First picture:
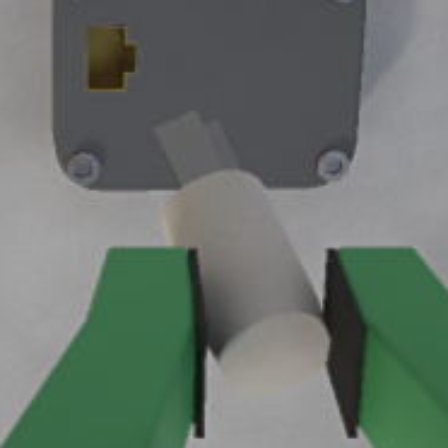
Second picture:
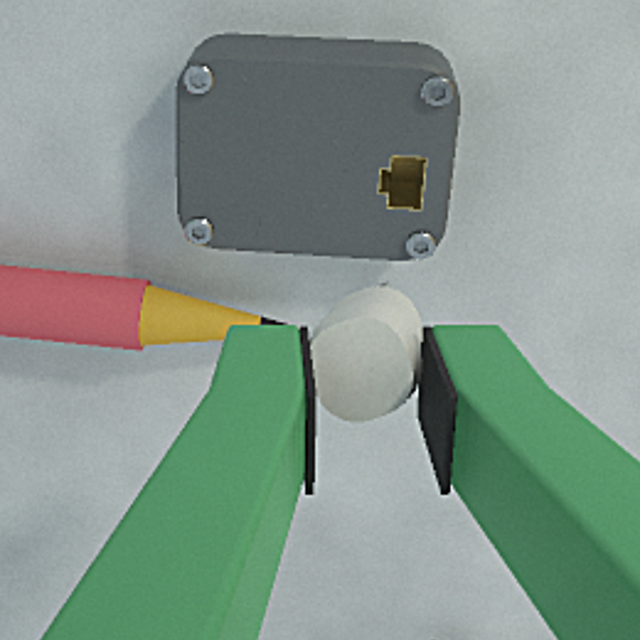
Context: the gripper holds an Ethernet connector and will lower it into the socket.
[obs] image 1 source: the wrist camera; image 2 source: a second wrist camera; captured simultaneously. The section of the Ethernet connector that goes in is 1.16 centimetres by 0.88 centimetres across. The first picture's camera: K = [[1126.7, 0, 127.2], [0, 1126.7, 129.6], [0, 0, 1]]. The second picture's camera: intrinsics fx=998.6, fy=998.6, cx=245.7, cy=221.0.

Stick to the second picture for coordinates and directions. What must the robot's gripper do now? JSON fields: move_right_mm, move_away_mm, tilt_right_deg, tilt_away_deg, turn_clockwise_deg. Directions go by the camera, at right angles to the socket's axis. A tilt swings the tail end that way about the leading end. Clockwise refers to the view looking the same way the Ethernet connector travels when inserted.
{"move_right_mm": 6.1, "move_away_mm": 2.4, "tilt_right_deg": 4, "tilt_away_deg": 23, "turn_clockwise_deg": 27}

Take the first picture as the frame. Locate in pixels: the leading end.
[187, 146]

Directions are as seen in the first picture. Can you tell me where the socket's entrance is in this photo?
[106, 58]

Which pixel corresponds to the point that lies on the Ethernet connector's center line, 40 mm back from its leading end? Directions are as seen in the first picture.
[274, 351]

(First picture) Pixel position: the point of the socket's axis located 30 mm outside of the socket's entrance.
[121, 90]

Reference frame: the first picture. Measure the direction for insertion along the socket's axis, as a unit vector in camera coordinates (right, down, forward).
[-0.11, -0.24, 0.96]

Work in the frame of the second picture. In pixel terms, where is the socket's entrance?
[406, 183]

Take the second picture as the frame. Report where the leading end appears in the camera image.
[383, 320]

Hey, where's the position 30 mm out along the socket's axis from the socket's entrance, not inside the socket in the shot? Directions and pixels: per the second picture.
[412, 244]

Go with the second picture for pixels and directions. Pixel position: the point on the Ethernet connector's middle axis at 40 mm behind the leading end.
[360, 368]

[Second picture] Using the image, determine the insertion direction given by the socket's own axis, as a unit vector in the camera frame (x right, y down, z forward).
[0.11, -0.43, 0.90]

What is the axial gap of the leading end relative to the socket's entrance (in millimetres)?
62 mm

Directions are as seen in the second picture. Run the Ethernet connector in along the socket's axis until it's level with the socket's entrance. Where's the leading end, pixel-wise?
[378, 175]

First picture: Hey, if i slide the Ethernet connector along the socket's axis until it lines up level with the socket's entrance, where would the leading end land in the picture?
[138, 66]

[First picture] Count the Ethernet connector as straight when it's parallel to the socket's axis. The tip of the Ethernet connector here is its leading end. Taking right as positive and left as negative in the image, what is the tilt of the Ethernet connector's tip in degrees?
-6.4°

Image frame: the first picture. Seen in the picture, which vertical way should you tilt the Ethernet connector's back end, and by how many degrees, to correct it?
Up, 21.8°

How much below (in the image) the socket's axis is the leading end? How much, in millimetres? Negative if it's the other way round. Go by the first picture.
2

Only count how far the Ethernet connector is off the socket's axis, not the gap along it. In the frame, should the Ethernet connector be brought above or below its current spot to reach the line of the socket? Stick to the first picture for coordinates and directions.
Above
